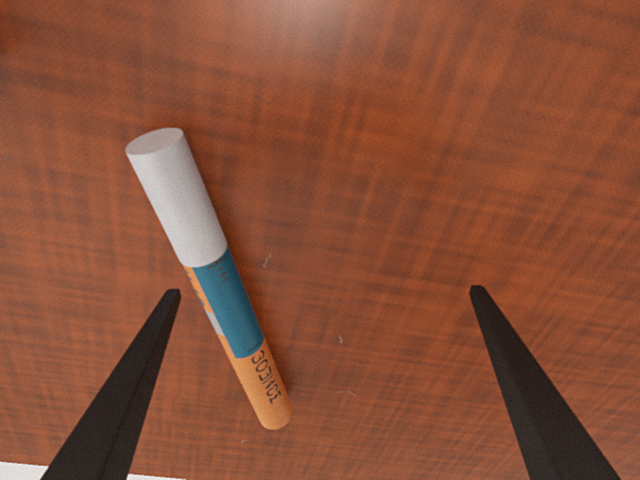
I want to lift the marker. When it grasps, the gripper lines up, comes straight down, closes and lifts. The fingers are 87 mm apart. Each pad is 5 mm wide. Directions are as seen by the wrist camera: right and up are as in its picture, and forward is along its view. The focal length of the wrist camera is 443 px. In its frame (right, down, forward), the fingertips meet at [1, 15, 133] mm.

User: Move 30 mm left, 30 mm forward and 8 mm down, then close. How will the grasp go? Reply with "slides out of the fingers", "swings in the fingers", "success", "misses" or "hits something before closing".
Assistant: success
